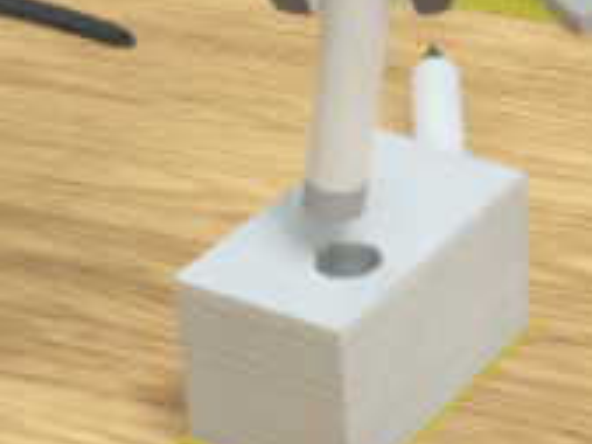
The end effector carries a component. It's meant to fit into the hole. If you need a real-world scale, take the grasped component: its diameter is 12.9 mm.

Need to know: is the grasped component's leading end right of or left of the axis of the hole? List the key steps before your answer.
Leading end at (333, 208), hole at (348, 258)
Gap along the axis ≈ 10.8 mm
Pushed straight in, it lands at (336, 252)
Its miss has a component of 11.5 px left
Scale that way ≈ 4.99 px/mm
Offset = 11.5 / 4.99 = 2.3 mm
Final answer: Left

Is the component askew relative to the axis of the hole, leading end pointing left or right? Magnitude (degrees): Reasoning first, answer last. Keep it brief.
Leading end at (333, 208)
30 mm back along its center line: (347, 86)
If it were straight, that would be at (324, 82)
The difference has a component of 23.0 px right
At about 5.17 px/mm, that's 23.0 / 5.17 = 4.4 mm
Its tail end leans asin(4.4 / 30) = 8° that way, so its leading end points left
Final answer: 8° left

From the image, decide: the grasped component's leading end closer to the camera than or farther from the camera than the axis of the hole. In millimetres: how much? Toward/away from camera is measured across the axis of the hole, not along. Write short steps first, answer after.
Leading end at (333, 208), hole at (348, 258)
Gap along the axis ≈ 10.8 mm
Pushed straight in, it lands at (336, 252)
Its miss has a component of 7.0 px farther from the camera
Scale that way ≈ 2.69 px/mm
Offset = 7.0 / 2.69 = 2.6 mm
Final answer: 2.6 mm farther
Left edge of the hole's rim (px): (314, 261)
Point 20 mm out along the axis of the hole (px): (342, 176)
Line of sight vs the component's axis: 55°
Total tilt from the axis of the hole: 9°
